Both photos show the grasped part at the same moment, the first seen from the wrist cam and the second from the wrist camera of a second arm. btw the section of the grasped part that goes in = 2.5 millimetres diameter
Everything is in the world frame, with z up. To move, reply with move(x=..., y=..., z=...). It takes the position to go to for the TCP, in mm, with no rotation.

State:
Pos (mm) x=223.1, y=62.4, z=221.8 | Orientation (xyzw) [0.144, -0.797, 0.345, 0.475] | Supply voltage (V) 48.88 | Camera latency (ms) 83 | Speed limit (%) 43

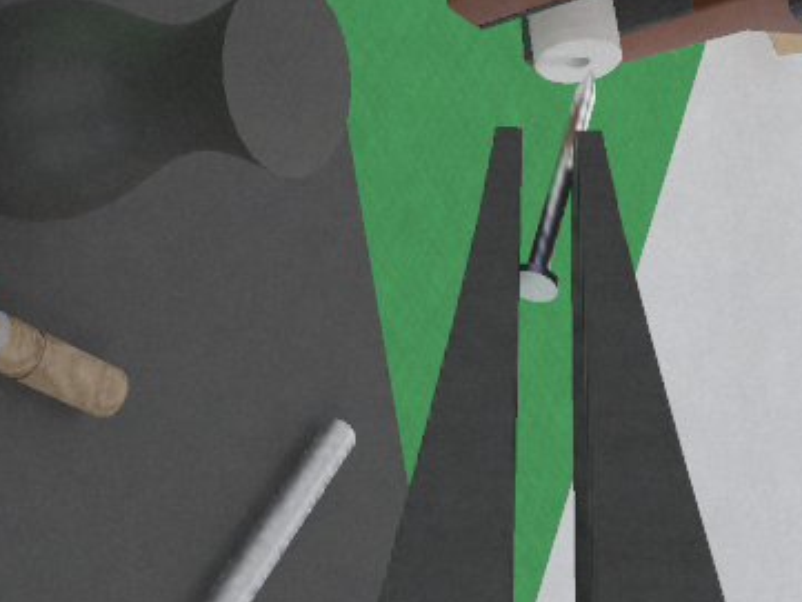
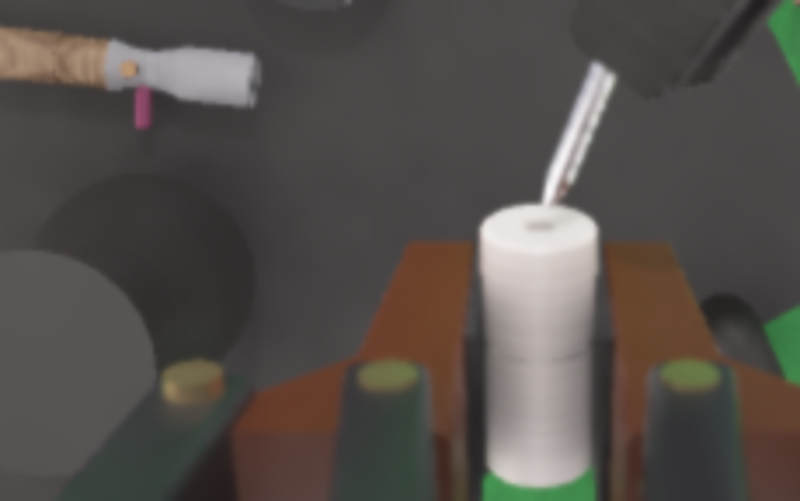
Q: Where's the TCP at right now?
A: x=223.1, y=62.4, z=221.8

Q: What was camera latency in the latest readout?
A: 83 ms
